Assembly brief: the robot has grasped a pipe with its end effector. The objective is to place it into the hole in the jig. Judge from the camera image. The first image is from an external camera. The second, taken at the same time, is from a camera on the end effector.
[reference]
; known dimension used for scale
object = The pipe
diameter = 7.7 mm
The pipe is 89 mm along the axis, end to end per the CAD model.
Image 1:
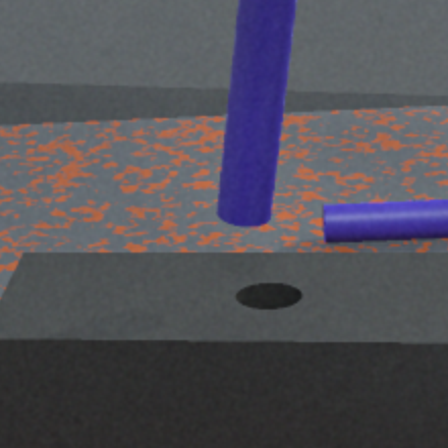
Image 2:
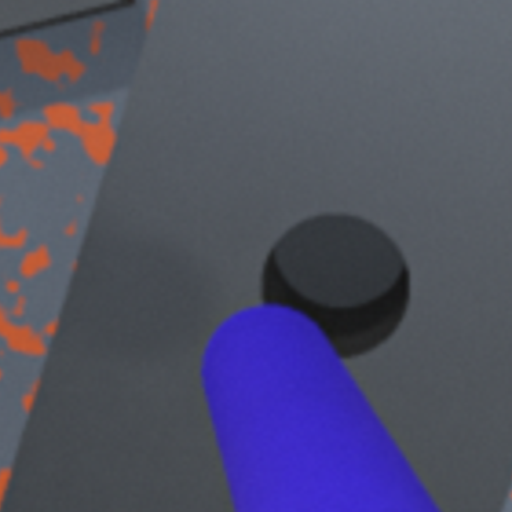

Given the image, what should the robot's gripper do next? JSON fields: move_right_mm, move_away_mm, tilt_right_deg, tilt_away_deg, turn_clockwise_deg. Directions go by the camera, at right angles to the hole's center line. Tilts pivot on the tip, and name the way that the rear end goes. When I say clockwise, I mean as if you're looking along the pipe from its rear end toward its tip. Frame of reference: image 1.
{"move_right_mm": 3.2, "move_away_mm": -2.9, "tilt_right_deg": -8, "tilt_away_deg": 6, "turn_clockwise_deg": 0}
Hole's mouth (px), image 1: (268, 295)
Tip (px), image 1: (243, 214)
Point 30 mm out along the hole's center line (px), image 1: (262, 92)
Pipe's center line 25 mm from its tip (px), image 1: (262, 49)
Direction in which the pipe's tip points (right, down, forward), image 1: [-0.06, 0.90, 0.44]
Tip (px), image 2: (268, 370)
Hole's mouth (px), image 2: (335, 286)
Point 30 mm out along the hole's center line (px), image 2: (319, 427)
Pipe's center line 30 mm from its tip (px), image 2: (318, 484)
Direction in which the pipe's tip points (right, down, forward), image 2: [-0.12, -0.15, 0.98]
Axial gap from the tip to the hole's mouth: 11 mm
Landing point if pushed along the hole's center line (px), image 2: (278, 322)
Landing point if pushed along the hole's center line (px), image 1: (246, 288)
